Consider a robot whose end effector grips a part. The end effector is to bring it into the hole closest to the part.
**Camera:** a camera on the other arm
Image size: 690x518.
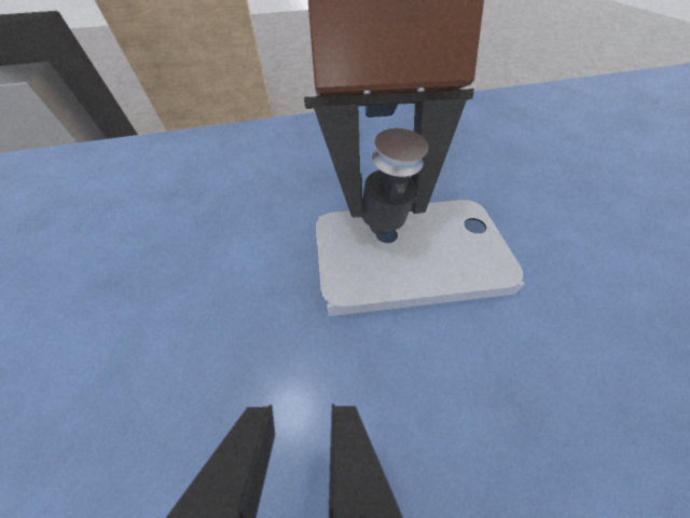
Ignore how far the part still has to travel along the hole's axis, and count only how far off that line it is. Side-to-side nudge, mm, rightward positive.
6.7 mm
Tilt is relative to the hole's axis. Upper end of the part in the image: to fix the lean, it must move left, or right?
left
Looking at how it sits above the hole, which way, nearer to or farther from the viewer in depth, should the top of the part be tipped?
Away from the viewer
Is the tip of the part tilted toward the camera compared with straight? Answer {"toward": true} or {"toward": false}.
{"toward": false}
